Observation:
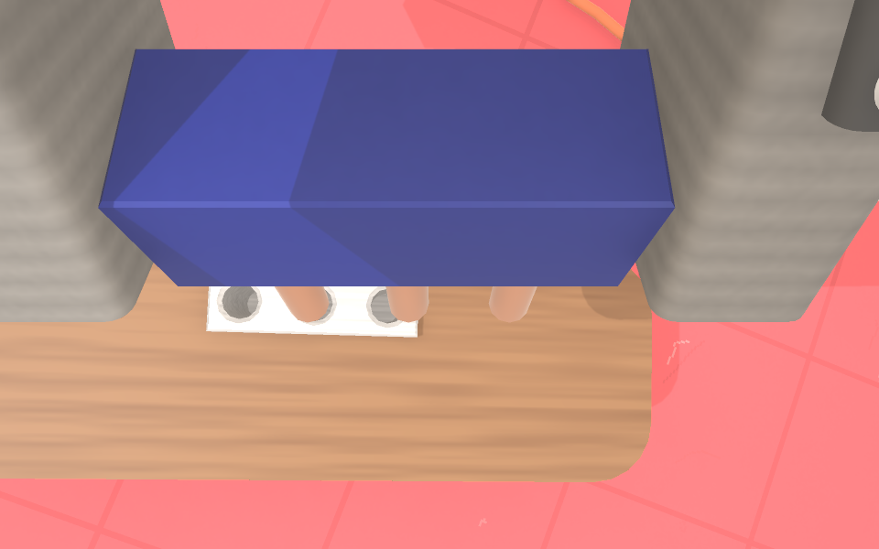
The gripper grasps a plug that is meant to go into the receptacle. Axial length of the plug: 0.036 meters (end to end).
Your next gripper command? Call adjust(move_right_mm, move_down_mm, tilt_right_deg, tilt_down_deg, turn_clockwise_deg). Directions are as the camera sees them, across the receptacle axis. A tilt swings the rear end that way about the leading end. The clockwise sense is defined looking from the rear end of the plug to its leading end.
adjust(-13.7, -0.7, 5, 19, 1)
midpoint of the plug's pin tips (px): (408, 303)
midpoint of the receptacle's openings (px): (314, 303)
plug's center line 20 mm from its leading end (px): (400, 228)
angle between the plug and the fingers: 21°
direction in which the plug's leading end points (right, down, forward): [0.00, 0.39, 0.92]
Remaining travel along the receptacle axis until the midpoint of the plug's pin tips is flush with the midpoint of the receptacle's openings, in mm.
Can't tell exactly from nearly end-on: roughly 22 to 33 mm. A side view would help.
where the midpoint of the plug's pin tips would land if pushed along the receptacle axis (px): (398, 307)
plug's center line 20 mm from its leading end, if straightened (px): (422, 298)
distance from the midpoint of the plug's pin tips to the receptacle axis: 13.7 mm
